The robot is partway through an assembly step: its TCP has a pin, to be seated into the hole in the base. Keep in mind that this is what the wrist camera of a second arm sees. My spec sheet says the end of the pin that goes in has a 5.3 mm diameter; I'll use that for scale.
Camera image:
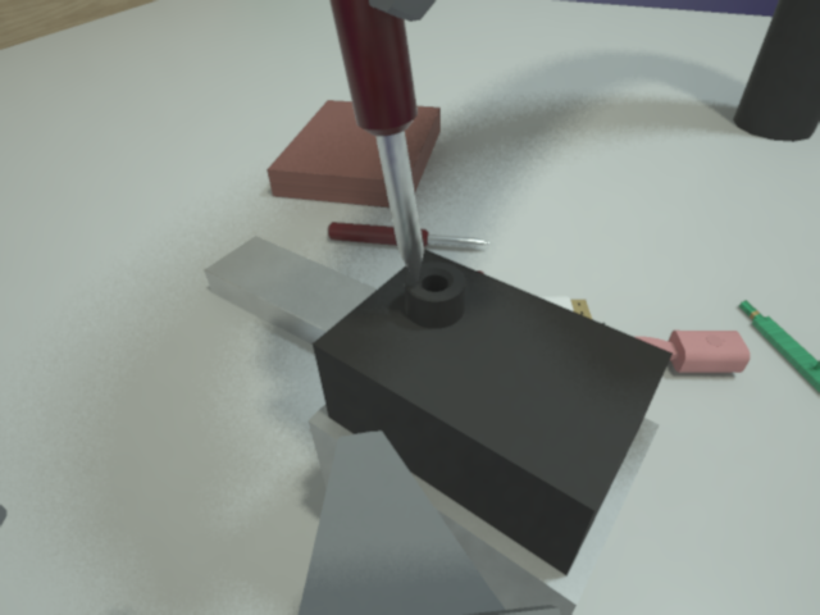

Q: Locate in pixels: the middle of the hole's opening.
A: (434, 279)

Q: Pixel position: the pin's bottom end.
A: (416, 280)

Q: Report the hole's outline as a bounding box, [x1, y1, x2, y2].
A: [421, 271, 448, 288]

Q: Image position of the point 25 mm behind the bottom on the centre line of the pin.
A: (398, 180)

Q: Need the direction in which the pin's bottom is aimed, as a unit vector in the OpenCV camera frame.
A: [0.14, 0.77, 0.63]

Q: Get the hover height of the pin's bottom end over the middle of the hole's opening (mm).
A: 1.9

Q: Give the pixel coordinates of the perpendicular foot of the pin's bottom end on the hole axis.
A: (434, 273)

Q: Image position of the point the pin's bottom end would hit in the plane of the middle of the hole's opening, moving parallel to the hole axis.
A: (416, 287)

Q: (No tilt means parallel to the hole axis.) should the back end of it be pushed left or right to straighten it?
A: right

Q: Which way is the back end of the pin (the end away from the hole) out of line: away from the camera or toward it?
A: Away from the camera

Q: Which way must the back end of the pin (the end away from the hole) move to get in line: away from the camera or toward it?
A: Toward it

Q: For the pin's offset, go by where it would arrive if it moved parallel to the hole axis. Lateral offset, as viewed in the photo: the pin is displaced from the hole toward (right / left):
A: Left

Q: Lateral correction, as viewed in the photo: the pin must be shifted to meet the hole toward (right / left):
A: Right

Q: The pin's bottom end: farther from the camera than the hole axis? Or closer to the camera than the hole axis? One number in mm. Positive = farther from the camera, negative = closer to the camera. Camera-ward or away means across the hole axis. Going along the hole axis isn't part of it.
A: -2.6

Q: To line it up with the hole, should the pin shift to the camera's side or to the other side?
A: the other side
